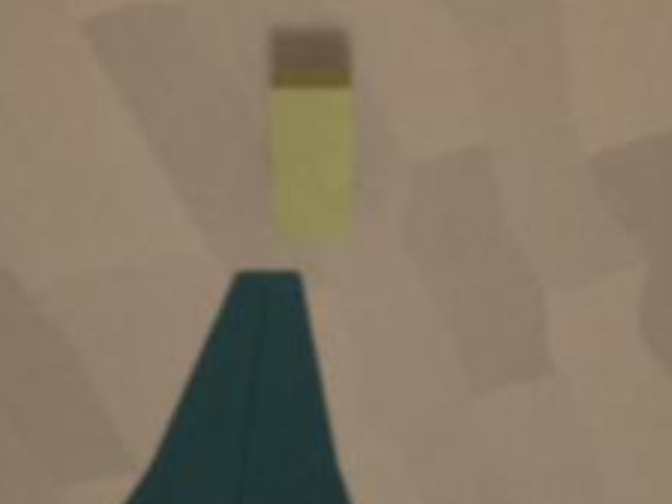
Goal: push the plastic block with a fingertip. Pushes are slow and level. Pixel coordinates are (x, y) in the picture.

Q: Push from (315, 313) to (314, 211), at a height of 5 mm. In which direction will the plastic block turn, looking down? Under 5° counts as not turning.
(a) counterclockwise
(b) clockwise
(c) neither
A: c
